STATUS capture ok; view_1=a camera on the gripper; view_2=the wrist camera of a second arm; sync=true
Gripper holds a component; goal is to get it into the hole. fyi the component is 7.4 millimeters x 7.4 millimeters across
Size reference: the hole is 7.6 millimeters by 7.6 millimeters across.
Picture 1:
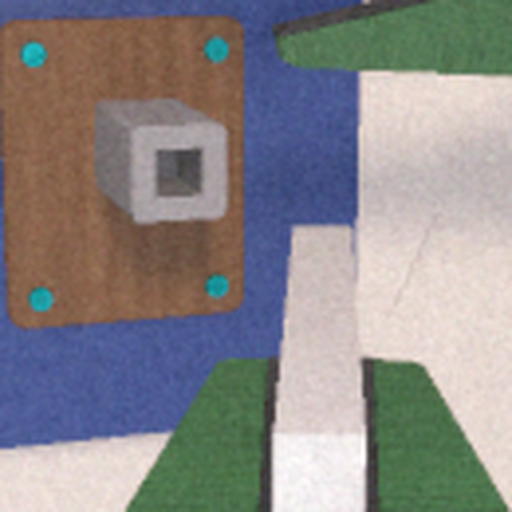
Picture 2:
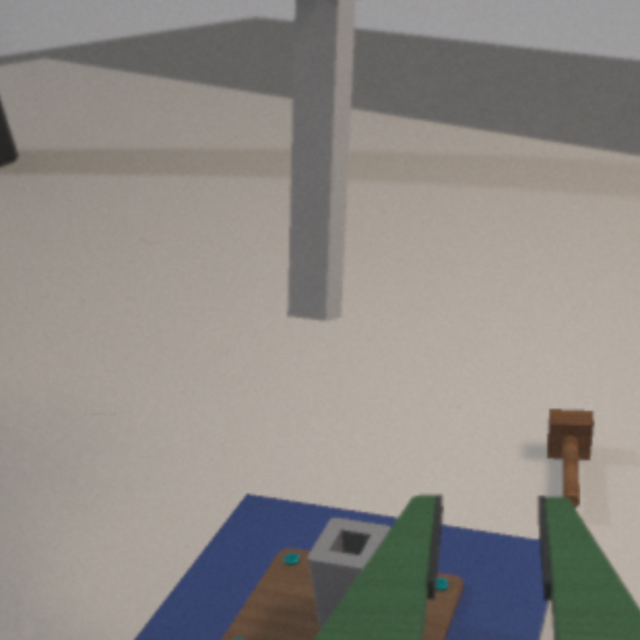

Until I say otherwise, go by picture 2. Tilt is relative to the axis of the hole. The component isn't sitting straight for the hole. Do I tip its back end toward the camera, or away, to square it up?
Toward

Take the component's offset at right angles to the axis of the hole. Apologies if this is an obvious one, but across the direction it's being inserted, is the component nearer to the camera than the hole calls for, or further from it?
nearer

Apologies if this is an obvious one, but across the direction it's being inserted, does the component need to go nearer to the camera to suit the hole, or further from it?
further

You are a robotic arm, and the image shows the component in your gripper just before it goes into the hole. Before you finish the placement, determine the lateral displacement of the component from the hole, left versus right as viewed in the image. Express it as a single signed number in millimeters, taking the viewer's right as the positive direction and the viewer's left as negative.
-1.3 mm

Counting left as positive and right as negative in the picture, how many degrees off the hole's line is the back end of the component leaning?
-9°
